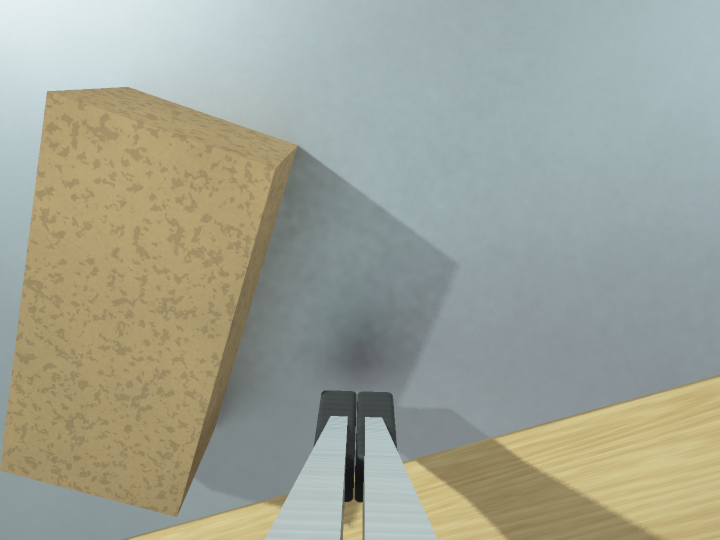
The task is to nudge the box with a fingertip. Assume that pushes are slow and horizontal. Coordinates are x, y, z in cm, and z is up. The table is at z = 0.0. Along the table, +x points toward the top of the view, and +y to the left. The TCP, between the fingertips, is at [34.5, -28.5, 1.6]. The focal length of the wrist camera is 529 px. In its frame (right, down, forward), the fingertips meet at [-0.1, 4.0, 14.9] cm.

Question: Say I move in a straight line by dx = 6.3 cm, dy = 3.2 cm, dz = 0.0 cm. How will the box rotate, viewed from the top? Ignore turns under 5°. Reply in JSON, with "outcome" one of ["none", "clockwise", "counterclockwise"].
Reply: {"outcome": "counterclockwise"}

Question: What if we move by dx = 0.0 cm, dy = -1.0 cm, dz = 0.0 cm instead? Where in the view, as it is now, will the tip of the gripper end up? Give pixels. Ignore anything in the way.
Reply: [390, 412]
